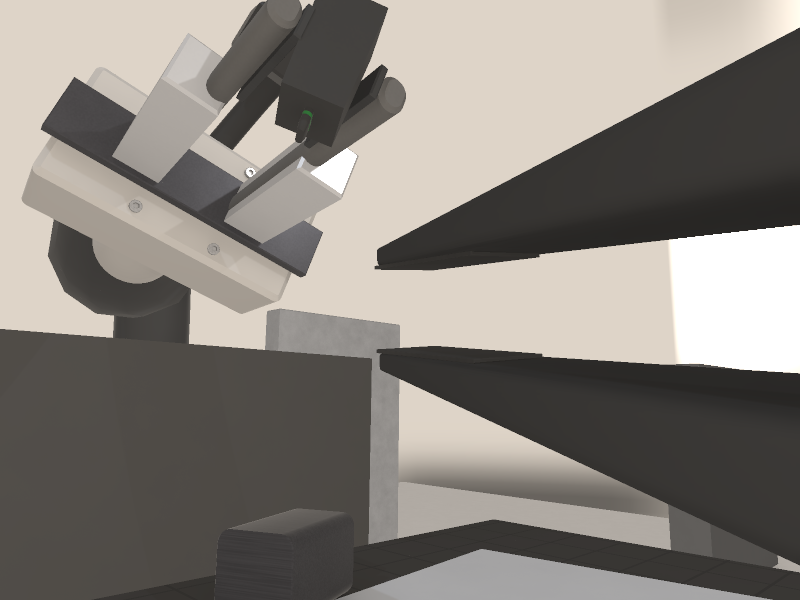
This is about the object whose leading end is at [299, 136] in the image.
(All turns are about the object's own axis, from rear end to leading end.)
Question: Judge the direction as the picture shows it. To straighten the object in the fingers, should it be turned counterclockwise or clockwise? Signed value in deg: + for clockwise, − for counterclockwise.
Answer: 22

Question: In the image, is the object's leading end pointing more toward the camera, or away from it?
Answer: Toward
